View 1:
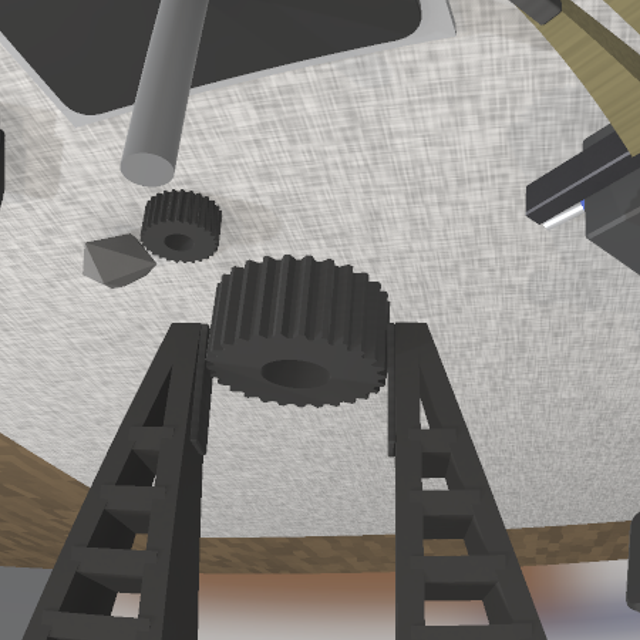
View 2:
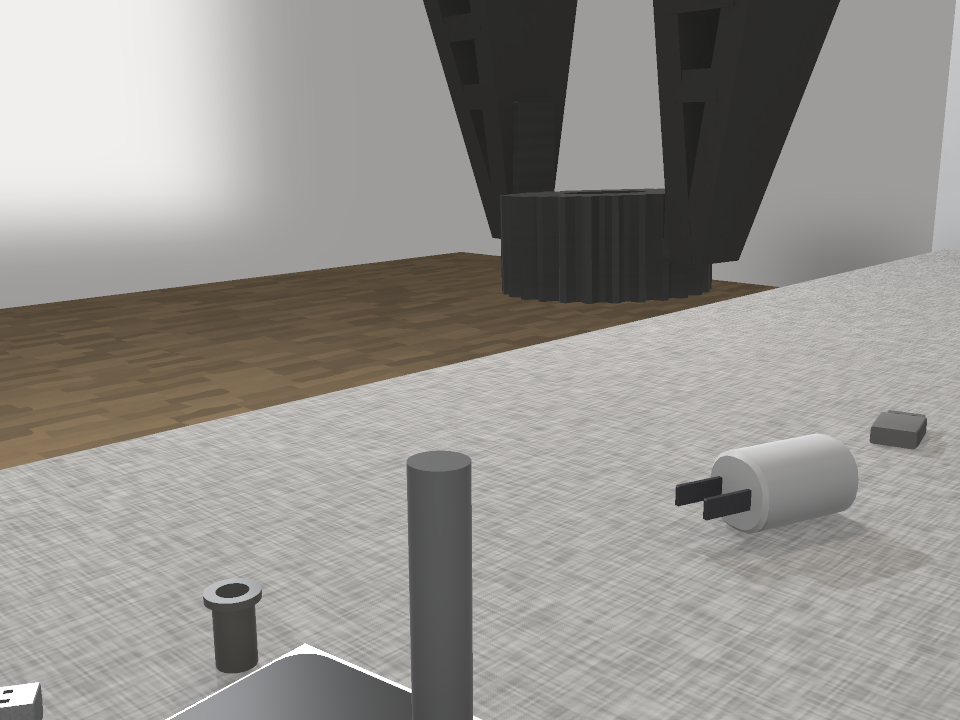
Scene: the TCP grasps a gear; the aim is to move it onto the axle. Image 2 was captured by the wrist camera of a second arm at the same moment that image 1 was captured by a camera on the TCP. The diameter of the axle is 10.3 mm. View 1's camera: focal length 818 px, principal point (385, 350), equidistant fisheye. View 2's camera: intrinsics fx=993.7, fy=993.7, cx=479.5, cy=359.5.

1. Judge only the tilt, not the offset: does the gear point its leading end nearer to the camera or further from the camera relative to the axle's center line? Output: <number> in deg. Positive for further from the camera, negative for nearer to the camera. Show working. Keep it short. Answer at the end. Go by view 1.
If it were straight, the gear would be seen about 61° from end-on
It's seen about 62° from end-on
Its tail end leans 62 - 61 = 1° further from the camera, so its leading end points nearer to the camera
Answer: -1
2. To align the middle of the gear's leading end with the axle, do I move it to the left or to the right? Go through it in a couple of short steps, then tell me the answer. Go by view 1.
Leading end at (302, 300), axle at (147, 170)
Gap along the axis ≈ 30.6 mm
Pushed straight on, it lands at (311, 146)
Its miss has a component of 160.3 px to the right
Scale that way ≈ 5.58 px/mm
Offset = 160.3 / 5.58 = 28.7 mm
Answer: Left
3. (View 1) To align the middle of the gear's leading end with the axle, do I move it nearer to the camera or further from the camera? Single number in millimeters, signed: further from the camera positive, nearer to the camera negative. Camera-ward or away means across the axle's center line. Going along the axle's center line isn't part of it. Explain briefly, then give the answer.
View 1: leading end at (302, 300), axle at (147, 170)
View 2: leading end at (605, 289), axle at (438, 460)
Let g be the gap along the axis, d the offset away from view 1's camera, and s the offset to the right in view 1
s ≈ 28.7 mm
In view 1 it looks 15.1 mm out along the axis: 0.8 g + 0.59 d - 0.07 s = 15.1
In view 2 it looks 22.0 mm across the axis (right is positive): -0.94 d + 0.35 s = 22.0
Solving: g = 30.8 mm, d = -12.7 mm
Answer: +12.7
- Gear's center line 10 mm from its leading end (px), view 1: (297, 359)
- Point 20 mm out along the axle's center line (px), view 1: (129, 263)
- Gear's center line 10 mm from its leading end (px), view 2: (604, 211)
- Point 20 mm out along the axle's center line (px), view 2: (437, 336)
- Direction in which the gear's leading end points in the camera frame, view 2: [0.03, 0.98, 0.19]
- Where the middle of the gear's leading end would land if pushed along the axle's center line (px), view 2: (600, 510)
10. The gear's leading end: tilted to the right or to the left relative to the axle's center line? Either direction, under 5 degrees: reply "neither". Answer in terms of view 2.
neither
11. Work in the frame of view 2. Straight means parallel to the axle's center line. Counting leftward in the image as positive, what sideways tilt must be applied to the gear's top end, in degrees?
-2°
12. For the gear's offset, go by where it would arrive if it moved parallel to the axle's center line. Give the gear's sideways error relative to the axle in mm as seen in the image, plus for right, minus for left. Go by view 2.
+23.7 mm
